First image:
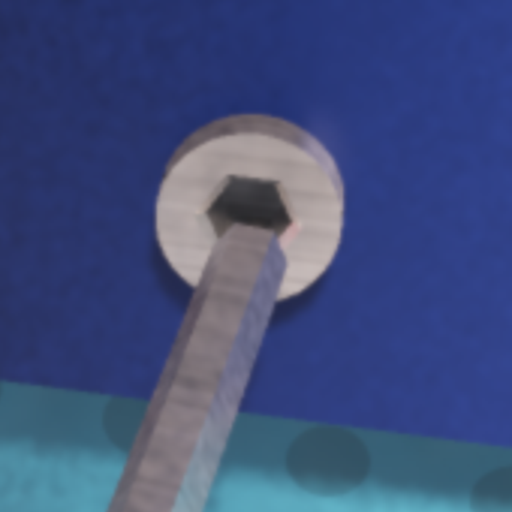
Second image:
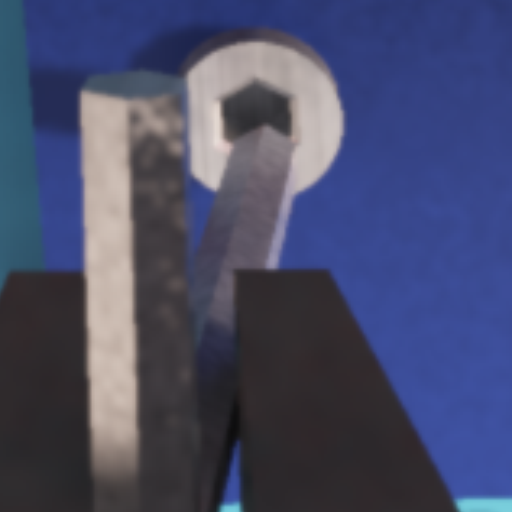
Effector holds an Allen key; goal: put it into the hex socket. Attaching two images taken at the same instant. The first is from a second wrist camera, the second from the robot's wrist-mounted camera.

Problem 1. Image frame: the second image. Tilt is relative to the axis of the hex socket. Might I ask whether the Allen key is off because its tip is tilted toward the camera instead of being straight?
No

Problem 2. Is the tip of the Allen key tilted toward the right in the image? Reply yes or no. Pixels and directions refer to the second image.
yes

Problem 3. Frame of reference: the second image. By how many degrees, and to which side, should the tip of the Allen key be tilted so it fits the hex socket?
7° to the left

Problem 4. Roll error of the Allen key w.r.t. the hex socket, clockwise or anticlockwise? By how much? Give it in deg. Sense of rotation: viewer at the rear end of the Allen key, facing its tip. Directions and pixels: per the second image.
2° clockwise

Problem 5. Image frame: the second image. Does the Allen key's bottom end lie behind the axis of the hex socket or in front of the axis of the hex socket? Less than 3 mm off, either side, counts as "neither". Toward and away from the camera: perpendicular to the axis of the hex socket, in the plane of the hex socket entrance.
neither
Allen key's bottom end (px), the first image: (251, 252)
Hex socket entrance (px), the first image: (248, 221)
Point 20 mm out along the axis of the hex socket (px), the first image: (222, 378)
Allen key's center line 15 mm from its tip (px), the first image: (196, 398)
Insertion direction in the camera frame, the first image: [0.14, -0.59, 0.80]
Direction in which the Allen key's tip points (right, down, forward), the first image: [0.26, -0.67, 0.70]
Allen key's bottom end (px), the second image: (265, 157)
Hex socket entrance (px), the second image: (256, 122)
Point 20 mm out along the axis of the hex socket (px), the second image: (275, 250)
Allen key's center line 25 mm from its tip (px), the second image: (229, 286)
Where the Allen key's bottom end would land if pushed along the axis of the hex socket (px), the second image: (261, 129)
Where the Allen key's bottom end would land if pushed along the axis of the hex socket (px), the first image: (256, 217)

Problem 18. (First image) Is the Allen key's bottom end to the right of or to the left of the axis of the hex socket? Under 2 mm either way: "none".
none
